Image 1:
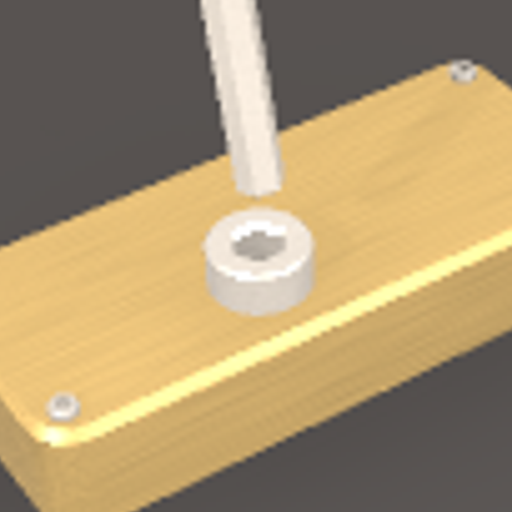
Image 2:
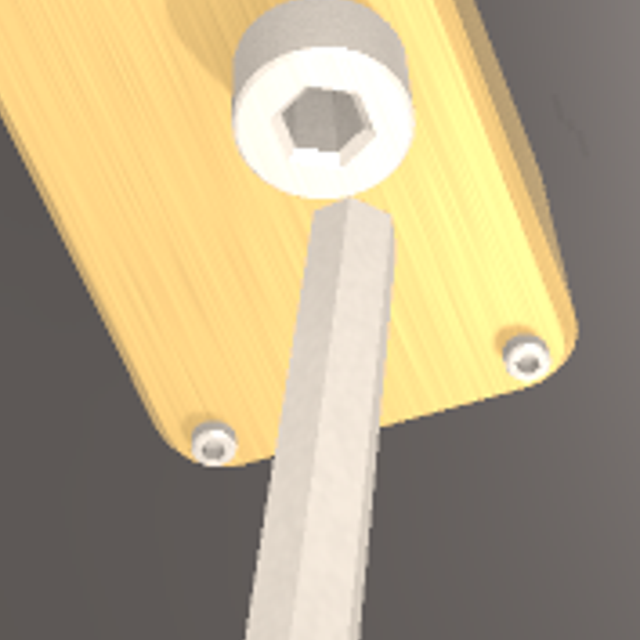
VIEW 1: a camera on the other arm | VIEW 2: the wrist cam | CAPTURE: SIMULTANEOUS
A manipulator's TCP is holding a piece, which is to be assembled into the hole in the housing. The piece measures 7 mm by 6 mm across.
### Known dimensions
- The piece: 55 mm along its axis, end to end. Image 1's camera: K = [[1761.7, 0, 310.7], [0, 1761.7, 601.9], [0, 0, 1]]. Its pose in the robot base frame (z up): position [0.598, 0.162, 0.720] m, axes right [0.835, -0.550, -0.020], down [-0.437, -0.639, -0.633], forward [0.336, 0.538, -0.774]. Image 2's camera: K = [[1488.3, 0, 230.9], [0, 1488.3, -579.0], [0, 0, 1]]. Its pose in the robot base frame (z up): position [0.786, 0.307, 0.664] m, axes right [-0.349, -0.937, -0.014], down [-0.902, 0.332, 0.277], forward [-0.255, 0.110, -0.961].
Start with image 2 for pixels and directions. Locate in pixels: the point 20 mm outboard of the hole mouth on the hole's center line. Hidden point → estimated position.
[336, 333]

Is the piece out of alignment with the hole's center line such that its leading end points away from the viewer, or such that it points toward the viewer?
Toward

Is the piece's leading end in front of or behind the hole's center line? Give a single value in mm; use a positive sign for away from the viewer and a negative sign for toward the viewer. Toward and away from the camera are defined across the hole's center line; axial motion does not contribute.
-0.3

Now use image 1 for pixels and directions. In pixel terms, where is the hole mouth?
[258, 241]

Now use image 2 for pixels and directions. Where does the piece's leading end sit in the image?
[355, 225]

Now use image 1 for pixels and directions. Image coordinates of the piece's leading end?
[261, 186]

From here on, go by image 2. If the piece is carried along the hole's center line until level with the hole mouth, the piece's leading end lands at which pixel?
[347, 123]

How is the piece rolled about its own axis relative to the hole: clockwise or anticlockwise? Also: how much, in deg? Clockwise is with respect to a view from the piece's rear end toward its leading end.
Clockwise, 13 deg

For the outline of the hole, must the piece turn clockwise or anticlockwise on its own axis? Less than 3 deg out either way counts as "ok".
Anticlockwise

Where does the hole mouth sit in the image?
[323, 127]

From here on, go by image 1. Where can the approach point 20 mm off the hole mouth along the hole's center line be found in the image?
[251, 122]

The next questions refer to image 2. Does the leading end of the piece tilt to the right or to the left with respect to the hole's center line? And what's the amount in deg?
Right, 10 deg

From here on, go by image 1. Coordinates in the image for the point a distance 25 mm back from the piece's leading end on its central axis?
[229, 11]

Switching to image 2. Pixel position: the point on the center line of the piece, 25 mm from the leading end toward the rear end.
[311, 569]

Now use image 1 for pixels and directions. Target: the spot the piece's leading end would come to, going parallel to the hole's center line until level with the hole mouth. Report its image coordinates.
[264, 249]
